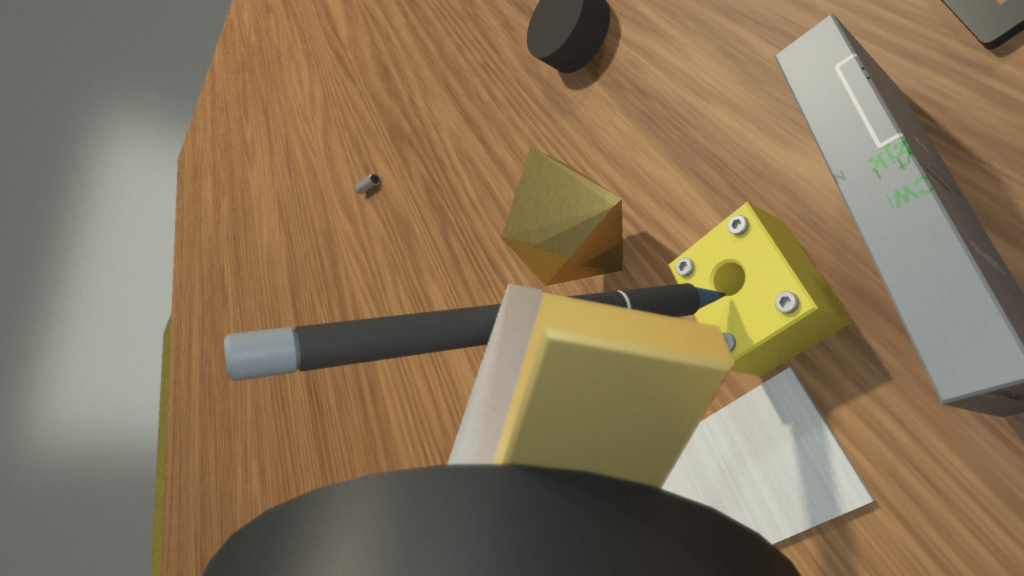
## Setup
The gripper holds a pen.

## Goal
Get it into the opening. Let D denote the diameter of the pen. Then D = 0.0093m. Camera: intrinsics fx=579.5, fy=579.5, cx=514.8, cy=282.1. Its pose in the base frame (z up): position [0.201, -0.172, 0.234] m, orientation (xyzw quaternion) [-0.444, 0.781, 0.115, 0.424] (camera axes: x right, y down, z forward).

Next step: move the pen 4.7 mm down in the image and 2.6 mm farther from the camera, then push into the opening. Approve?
Not yet. That move goes the wrong way. Swing the pen's back end 19 deg up in the image and 7 deg closer to the camera, pivoting on its leading end. Move the pen 4.7 mm up in the image and 2.6 mm farther from the camera. Then guide it straight in.
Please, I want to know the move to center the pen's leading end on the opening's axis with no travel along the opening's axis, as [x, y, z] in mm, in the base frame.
[4.9, -2.2, 0.0]
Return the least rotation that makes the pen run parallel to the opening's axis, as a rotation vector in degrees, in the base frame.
[19, 6, 0]
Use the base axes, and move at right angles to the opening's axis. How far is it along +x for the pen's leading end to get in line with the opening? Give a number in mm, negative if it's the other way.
+4.9
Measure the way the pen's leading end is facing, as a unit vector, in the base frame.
[0.10, -0.33, -0.94]
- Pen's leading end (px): [724, 294]
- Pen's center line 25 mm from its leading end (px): [659, 302]
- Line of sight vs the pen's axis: 44 deg
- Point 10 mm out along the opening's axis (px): [708, 271]
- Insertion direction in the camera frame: [0.76, 0.20, 0.61]
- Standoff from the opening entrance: 2.2 mm
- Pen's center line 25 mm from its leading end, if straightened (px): [674, 277]
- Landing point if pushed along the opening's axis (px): [728, 295]
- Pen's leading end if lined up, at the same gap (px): [723, 277]
